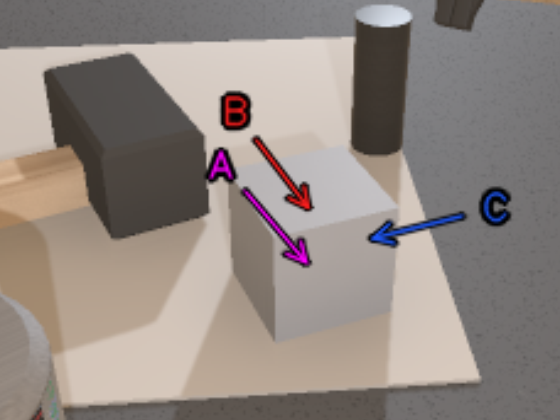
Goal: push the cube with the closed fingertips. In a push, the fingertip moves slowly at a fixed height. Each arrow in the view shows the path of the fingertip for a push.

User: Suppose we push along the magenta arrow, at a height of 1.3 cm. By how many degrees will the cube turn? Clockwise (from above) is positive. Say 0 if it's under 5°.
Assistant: 0
